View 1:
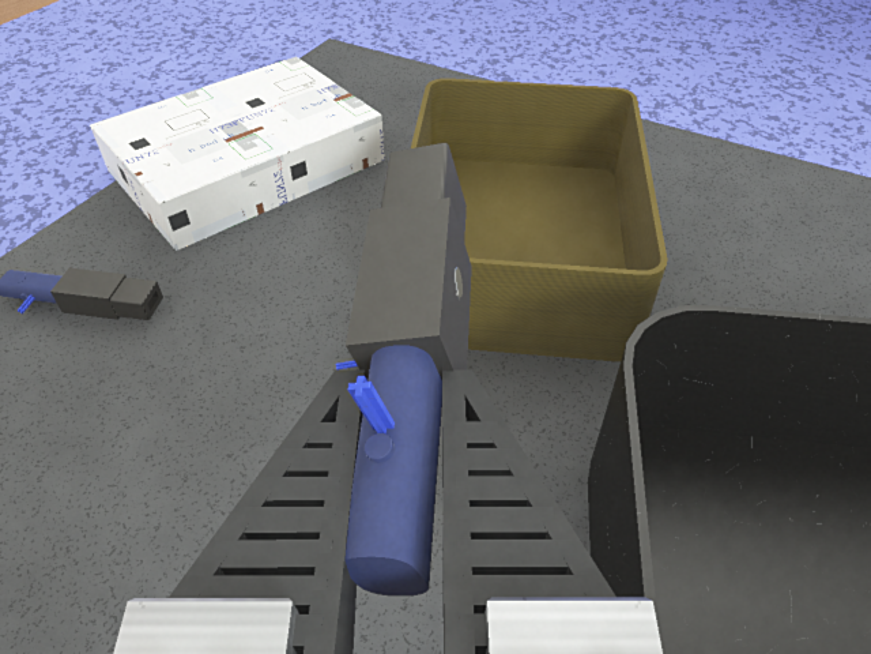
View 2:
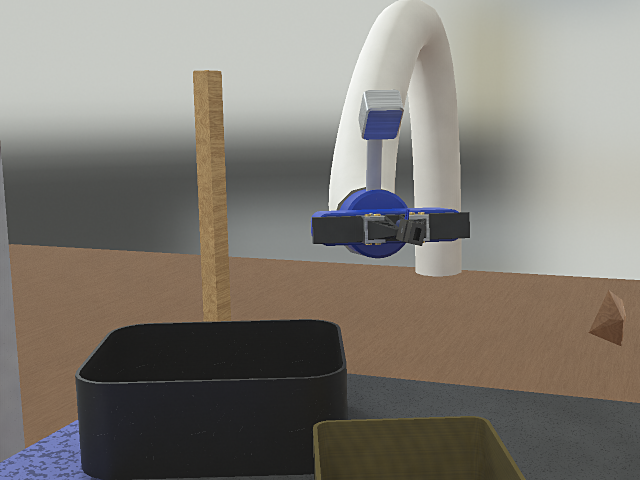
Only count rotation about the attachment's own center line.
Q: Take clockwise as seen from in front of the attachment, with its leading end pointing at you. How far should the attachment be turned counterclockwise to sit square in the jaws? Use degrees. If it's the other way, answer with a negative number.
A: 14
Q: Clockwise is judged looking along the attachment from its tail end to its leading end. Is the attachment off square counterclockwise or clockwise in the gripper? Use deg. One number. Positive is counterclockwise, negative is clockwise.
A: 14
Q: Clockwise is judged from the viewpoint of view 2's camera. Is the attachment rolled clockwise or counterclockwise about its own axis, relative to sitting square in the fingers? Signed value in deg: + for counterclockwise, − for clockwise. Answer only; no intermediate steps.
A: -14
